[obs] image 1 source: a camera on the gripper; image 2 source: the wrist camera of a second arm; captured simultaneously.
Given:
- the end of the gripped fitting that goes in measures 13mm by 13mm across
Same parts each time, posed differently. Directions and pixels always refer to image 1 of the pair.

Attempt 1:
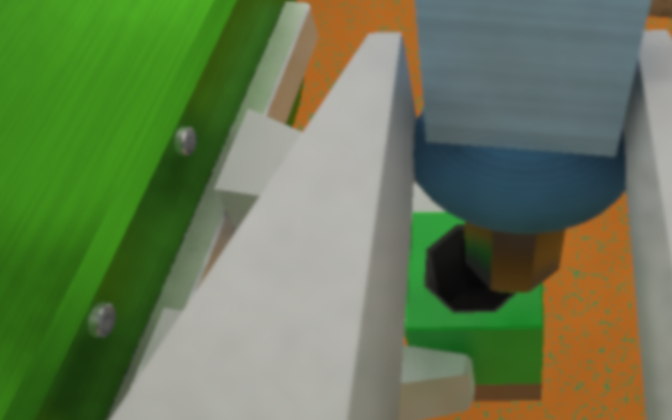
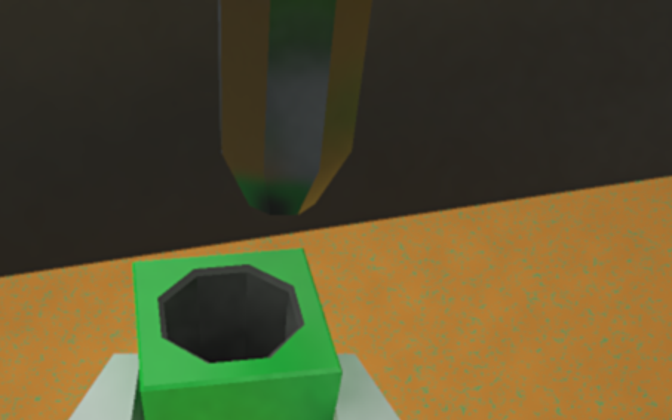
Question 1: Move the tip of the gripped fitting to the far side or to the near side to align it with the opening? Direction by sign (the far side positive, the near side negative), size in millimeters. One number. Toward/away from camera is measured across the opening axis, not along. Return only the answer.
6.9
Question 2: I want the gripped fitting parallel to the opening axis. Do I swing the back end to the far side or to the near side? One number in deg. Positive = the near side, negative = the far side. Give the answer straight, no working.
-1
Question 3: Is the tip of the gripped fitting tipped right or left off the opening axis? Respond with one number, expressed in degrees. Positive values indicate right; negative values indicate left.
-3

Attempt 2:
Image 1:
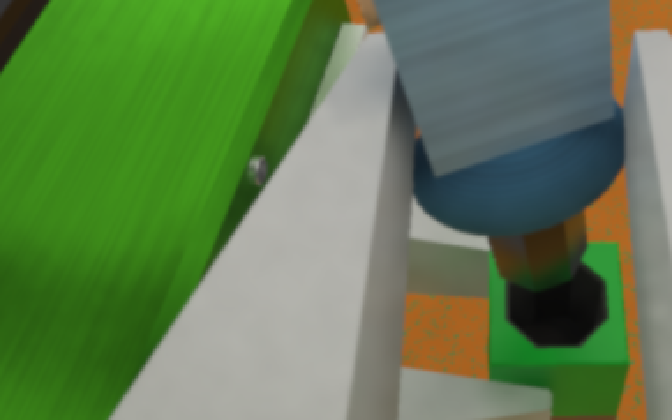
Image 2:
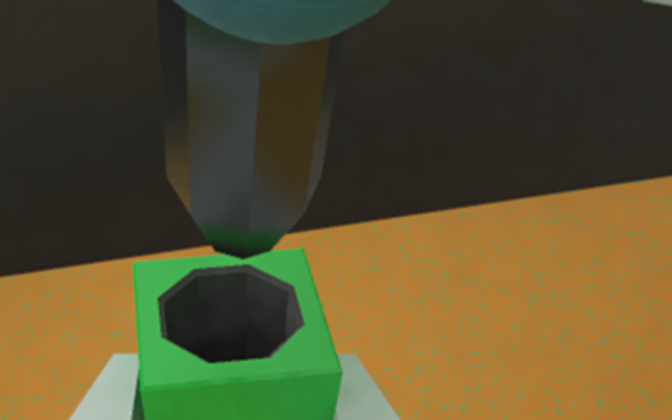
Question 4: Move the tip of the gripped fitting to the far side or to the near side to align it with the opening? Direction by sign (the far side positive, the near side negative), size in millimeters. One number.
1.1
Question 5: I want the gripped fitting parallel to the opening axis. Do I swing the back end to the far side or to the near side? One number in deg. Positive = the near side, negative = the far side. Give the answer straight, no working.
-2
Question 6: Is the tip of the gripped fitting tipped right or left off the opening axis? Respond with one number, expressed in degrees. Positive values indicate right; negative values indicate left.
6
